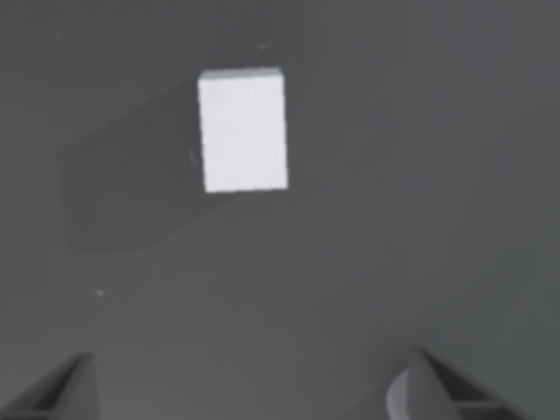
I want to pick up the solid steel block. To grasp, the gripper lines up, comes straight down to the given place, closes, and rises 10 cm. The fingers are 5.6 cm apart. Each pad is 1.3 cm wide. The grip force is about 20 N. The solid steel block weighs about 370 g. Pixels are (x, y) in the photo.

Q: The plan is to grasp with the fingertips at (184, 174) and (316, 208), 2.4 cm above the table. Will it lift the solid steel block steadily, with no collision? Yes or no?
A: No
